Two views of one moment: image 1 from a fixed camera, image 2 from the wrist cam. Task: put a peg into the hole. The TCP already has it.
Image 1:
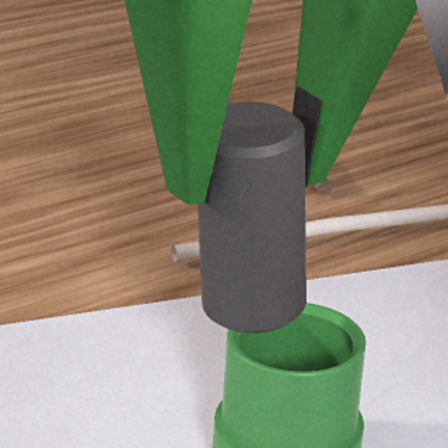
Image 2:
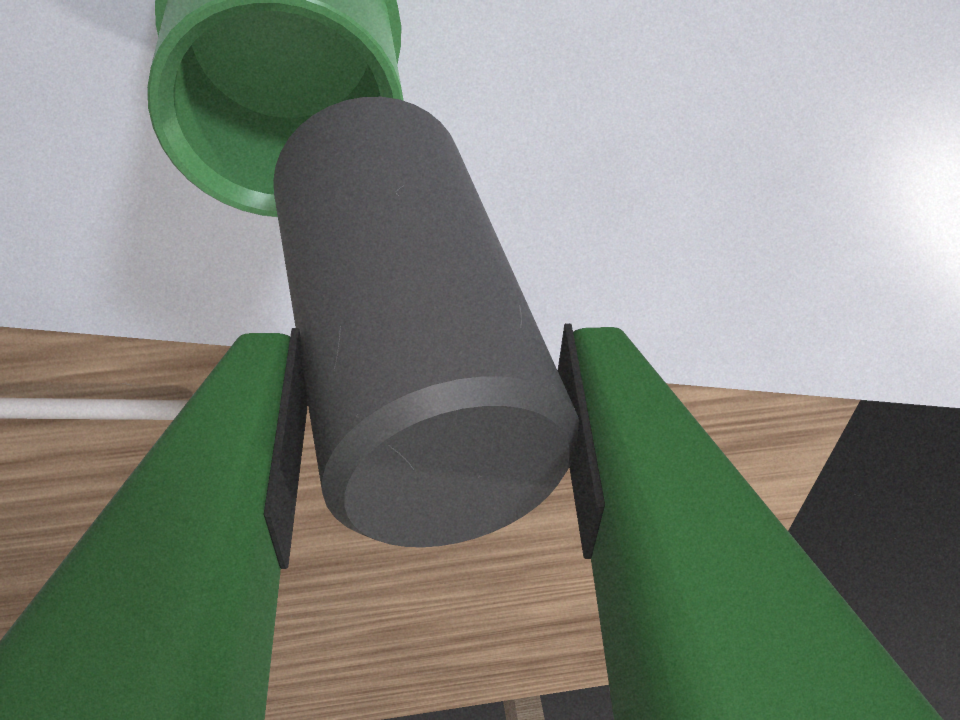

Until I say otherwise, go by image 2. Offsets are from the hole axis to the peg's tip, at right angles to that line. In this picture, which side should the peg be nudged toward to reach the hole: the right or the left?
It should be nudged toward the left.
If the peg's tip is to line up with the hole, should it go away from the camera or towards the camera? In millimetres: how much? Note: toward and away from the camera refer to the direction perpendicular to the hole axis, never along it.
towards, 3.1 mm
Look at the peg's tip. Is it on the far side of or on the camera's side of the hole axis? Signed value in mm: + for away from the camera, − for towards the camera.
3.1
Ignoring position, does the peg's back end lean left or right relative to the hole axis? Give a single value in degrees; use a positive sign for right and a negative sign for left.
6
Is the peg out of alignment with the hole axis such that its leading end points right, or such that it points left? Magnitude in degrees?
left, 6 degrees
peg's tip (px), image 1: (254, 307)
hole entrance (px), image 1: (297, 336)
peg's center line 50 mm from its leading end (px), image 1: (250, 150)
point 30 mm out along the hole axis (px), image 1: (305, 244)
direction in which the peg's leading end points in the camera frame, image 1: [-0.06, 0.84, 0.53]
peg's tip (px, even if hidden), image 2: (367, 176)
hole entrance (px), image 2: (280, 117)
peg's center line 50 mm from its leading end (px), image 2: (442, 425)
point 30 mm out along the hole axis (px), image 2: (278, 236)
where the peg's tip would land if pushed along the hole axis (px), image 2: (363, 135)
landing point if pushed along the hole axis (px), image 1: (252, 342)
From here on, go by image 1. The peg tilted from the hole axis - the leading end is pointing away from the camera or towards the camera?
away
